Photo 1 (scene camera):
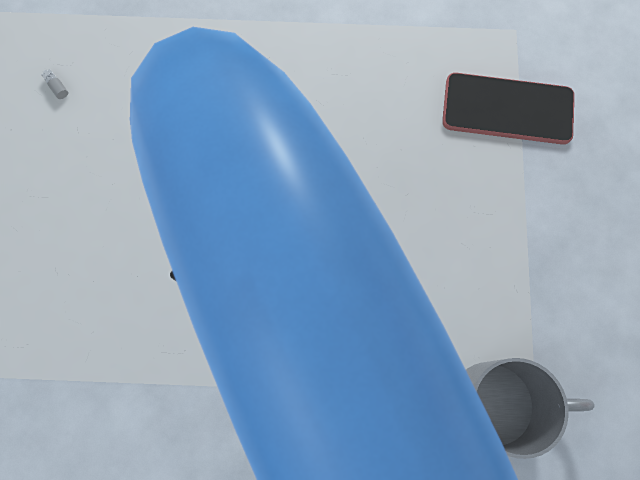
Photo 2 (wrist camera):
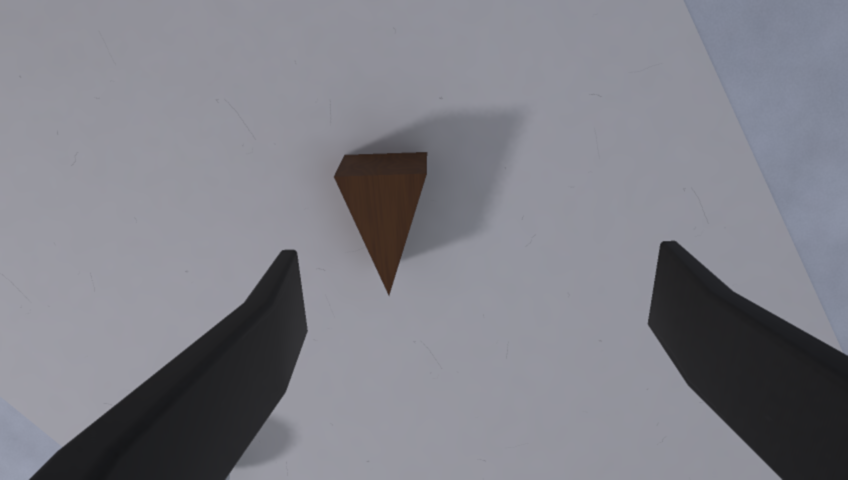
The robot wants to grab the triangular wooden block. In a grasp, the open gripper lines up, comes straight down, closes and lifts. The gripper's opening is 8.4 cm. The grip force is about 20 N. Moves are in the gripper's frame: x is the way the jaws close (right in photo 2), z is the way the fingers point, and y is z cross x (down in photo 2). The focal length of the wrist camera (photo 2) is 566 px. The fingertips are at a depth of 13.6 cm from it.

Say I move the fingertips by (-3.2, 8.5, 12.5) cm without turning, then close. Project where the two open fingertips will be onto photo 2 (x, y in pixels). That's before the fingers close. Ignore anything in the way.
(308, 318) and (475, 314)

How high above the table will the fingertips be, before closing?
2.2 cm

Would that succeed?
No
